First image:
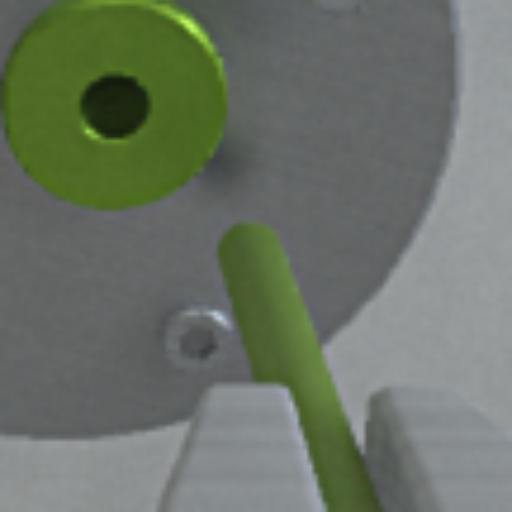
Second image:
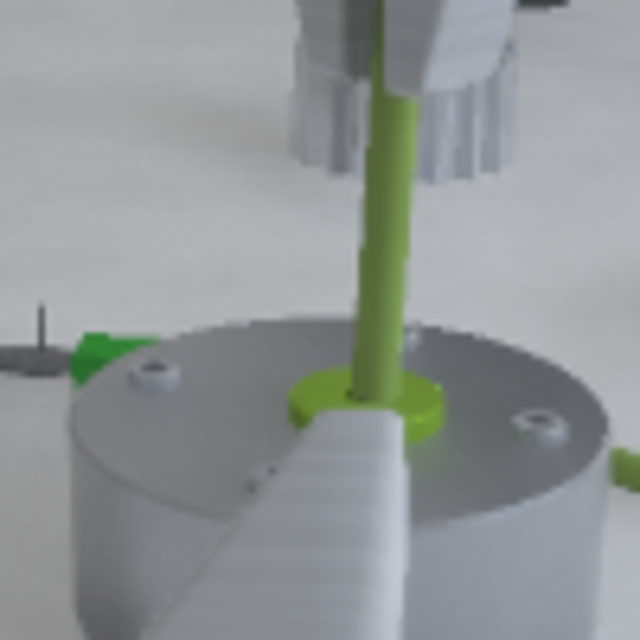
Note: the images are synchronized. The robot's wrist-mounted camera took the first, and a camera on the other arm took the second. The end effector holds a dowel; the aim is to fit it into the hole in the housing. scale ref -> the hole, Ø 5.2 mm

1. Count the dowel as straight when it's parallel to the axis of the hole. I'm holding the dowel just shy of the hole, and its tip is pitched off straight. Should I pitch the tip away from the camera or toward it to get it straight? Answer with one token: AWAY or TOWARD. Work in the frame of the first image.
TOWARD

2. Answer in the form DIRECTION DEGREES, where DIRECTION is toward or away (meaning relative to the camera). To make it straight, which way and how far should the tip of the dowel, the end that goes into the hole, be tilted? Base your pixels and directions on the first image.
toward 3

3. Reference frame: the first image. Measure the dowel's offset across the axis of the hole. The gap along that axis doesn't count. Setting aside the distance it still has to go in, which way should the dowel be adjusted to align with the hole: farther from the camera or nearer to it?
Nearer

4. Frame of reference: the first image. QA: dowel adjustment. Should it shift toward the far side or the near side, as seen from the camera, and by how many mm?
Near side, 11.6 mm

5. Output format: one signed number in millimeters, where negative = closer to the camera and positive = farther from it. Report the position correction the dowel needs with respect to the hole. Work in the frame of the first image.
-11.6

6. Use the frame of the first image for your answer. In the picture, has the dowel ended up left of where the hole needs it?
No

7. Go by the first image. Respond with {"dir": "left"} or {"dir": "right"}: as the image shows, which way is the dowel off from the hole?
{"dir": "right"}

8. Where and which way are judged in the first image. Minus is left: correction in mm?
-7.0 mm
